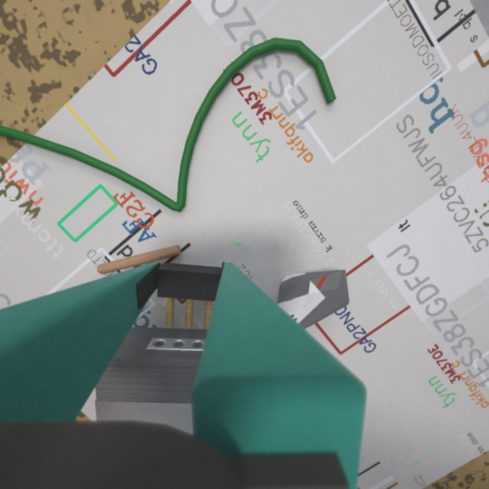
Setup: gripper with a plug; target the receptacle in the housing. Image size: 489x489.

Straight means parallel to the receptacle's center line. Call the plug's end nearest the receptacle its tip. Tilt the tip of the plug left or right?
Right
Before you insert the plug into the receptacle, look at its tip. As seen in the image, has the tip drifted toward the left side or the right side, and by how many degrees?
The left side, 3 degrees
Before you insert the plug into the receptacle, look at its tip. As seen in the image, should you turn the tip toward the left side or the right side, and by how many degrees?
The right side, 3 degrees
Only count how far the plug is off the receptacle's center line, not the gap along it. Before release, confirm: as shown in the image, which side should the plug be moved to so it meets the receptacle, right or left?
Left
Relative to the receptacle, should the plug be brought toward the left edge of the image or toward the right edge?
It should be brought toward the left edge.
